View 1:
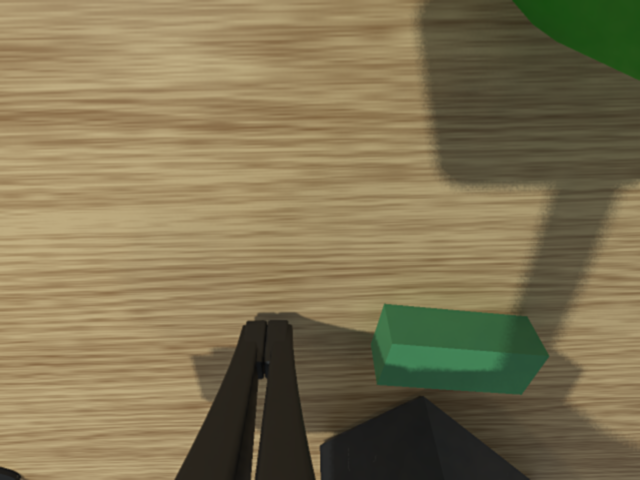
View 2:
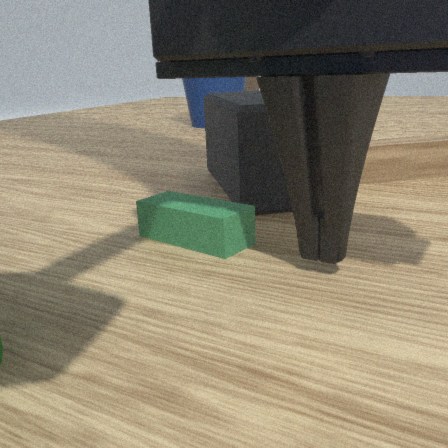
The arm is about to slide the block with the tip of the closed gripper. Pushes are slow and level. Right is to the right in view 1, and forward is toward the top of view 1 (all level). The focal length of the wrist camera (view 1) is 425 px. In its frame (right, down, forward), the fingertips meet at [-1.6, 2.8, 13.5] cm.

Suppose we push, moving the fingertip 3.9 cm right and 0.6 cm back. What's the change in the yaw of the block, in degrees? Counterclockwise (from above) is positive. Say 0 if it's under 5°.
0

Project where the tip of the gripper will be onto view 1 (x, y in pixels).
[388, 337]

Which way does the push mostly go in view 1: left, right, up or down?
right

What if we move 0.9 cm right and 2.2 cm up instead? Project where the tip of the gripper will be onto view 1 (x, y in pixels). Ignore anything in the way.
[293, 386]

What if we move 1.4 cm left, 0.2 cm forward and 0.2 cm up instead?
[222, 329]
